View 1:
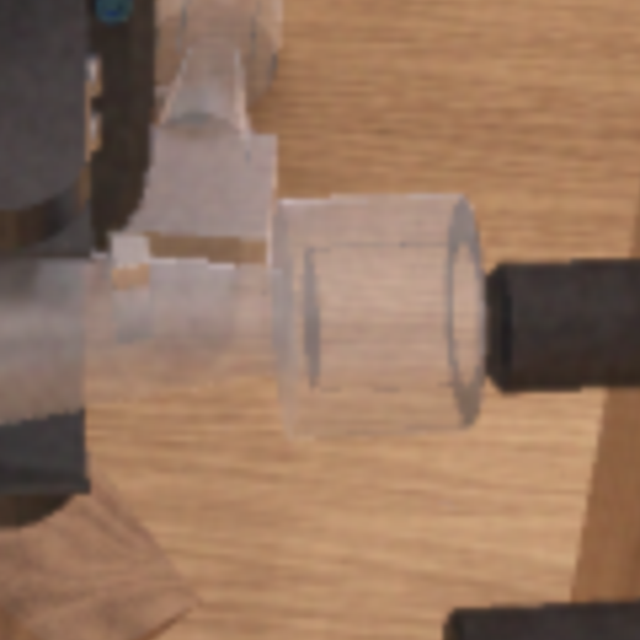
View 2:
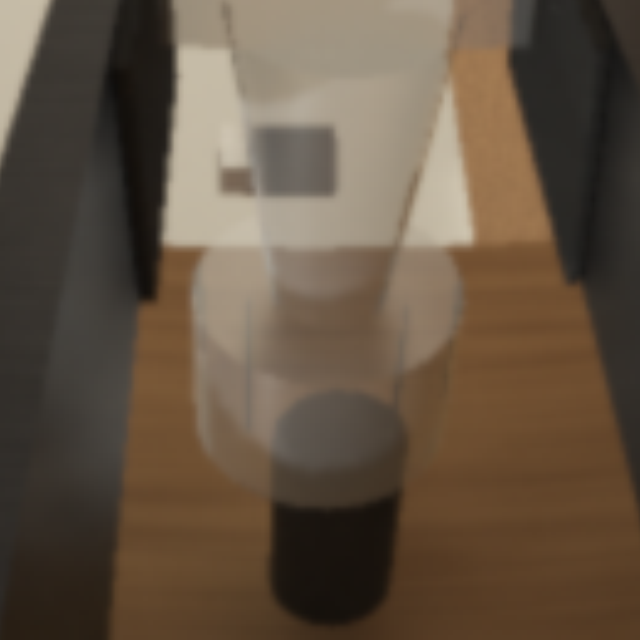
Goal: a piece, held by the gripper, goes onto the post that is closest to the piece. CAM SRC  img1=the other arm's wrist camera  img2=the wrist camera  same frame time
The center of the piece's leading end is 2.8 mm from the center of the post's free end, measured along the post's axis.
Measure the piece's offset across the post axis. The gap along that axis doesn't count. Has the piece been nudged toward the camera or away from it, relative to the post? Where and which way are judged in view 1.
Toward it
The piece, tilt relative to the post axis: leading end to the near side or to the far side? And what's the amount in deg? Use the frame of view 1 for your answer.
0 degrees
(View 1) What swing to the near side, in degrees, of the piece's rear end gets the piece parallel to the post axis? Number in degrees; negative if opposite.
0
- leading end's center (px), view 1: x=465, y=313
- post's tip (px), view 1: x=491, y=329
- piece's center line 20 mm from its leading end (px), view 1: x=265, y=321
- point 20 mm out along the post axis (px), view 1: x=293, y=336
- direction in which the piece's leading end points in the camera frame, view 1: [0.99, -0.06, 0.12]
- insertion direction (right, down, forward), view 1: [0.99, -0.06, 0.12]
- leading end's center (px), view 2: x=320, y=415
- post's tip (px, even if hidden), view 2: x=341, y=432
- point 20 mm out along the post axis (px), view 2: x=350, y=296
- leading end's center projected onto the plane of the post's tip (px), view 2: x=319, y=433
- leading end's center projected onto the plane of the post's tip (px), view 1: x=493, y=312
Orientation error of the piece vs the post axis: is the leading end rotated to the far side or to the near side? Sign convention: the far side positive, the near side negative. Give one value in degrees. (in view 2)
0
